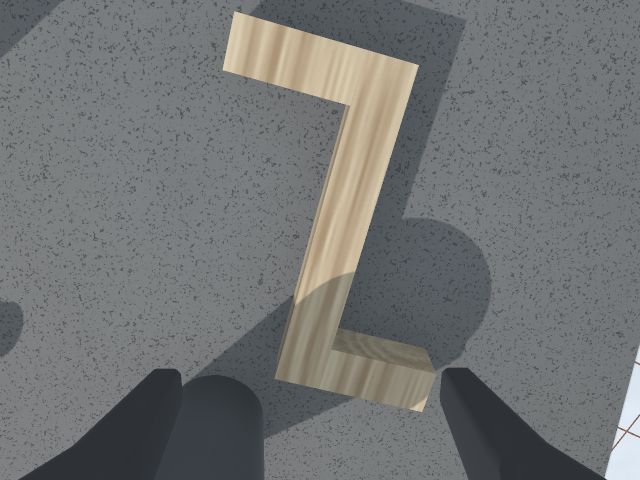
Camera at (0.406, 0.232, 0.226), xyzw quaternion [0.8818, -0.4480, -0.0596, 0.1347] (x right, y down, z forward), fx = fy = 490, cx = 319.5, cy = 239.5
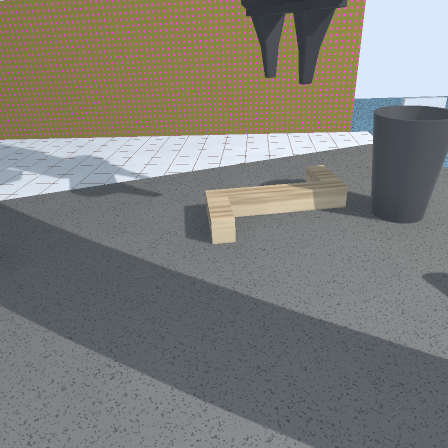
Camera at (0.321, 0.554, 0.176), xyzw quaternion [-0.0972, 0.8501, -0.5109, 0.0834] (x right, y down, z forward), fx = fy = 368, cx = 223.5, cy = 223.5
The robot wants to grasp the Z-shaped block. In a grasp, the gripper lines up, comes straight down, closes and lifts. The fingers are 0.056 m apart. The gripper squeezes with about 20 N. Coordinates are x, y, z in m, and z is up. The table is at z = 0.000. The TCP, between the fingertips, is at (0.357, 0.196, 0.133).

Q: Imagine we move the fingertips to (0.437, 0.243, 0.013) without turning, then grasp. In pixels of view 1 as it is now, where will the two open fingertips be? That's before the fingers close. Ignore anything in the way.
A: (264, 7) and (405, 9)

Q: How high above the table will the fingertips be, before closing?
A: 0.013 m

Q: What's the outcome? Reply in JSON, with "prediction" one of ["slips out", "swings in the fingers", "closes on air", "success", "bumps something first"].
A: {"prediction": "bumps something first"}

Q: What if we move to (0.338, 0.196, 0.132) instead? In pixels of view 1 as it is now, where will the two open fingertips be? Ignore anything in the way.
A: (140, 440) and (387, 439)

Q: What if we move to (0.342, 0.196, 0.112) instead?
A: (174, 377) and (385, 377)

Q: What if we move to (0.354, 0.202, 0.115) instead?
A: (175, 341) and (398, 341)
